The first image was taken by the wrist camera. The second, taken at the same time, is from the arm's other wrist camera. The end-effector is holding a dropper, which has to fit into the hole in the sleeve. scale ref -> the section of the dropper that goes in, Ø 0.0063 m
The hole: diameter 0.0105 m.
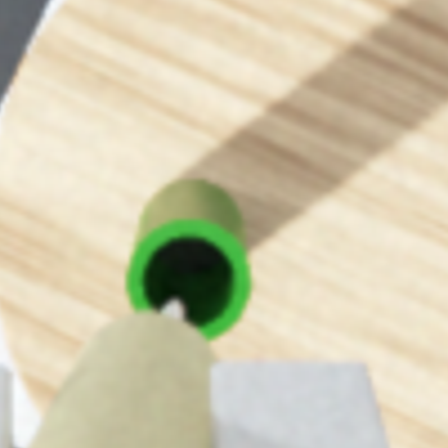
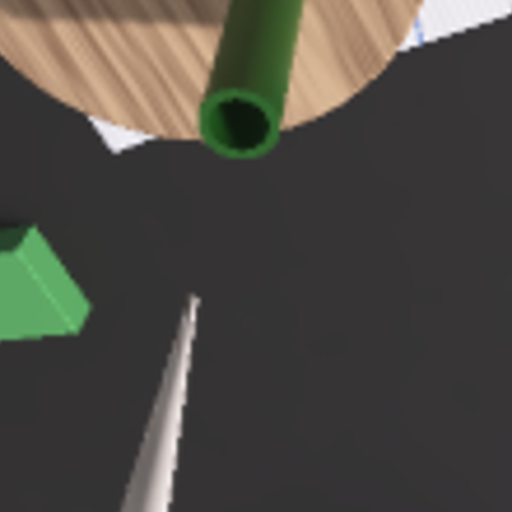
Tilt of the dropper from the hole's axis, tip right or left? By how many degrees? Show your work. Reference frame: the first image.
Tip at (173, 308)
50 mm back along its center line: (143, 400)
If it were straight, that would be at (164, 420)
The difference has a component of 21.5 px left
At about 14.25 px/mm, that's 21.5 / 14.25 = 1.5 mm
Its rear end leans asin(1.5 / 50) = 2° that way, so its tip points right
So: Right, 2°
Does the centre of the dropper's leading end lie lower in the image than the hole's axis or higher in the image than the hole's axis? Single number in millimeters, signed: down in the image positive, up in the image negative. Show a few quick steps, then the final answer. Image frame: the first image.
Tip at (173, 308), hole at (188, 282)
Gap along the axis ≈ 40.8 mm
Pushed straight in, it lands at (178, 251)
Its miss has a component of 30.9 px up in the image
Scale that way ≈ 8.97 px/mm
Offset = 30.9 / 8.97 = 3.4 mm
So: -3.4
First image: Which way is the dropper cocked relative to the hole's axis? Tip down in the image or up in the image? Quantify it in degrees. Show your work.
Tip at (173, 308)
50 mm back along its center line: (143, 400)
If it were straight, that would be at (164, 420)
The difference has a component of 18.9 px up in the image
At about 14.2 px/mm, that's 18.9 / 14.2 = 1.3 mm
Its rear end leans asin(1.3 / 50) = 1° that way, so its tip points down in the image
So: Down, 1°
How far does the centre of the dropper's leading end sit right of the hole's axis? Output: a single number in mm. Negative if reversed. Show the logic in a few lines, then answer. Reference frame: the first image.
Tip at (173, 308), hole at (188, 282)
Gap along the axis ≈ 40.8 mm
Pushed straight in, it lands at (178, 251)
Its miss has a component of 10.3 px left
Scale that way ≈ 9.0 px/mm
Offset = 10.3 / 9.0 = 1.1 mm
So: -1.1
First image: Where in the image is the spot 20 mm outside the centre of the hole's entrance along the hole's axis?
(187, 310)
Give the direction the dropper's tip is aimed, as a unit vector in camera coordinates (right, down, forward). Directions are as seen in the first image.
[0.08, 0.01, 1.00]
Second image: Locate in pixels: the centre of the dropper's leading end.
(192, 298)
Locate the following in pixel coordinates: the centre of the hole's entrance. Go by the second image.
(238, 124)
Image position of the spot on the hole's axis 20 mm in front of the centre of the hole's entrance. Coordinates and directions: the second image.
(221, 195)
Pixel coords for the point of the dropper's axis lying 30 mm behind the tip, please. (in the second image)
(156, 458)
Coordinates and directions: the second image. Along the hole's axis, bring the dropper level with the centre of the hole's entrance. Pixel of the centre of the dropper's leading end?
(231, 141)
